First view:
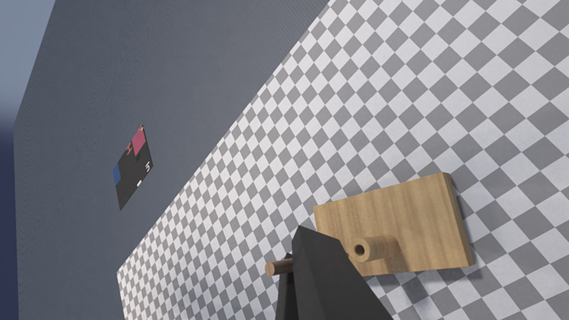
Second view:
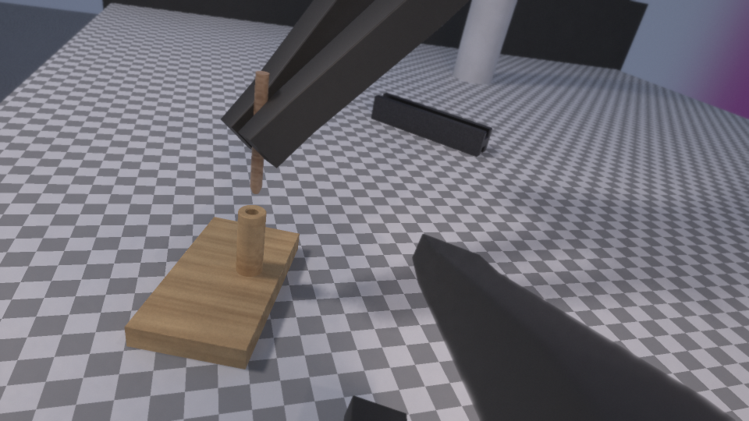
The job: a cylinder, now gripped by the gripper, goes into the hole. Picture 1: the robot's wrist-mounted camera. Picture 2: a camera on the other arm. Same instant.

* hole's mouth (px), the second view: (252, 211)
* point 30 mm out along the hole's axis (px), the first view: (321, 256)
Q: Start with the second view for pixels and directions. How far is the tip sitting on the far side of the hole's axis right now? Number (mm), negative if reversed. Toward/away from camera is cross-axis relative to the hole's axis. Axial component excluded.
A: -1.5
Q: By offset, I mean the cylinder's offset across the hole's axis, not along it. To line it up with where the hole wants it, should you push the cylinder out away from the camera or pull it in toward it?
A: Push out
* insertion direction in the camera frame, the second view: [-0.17, 0.86, 0.48]
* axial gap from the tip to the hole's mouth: 10.0 mm
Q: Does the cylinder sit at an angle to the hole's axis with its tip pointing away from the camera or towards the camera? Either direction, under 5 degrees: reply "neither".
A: neither
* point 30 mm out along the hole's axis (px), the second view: (255, 146)
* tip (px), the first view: (346, 255)
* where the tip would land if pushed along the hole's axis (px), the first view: (357, 253)
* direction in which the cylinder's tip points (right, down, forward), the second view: [-0.17, 0.86, 0.48]
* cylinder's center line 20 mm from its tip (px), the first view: (319, 260)
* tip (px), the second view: (255, 192)
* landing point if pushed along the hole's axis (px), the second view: (254, 213)
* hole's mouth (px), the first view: (359, 250)
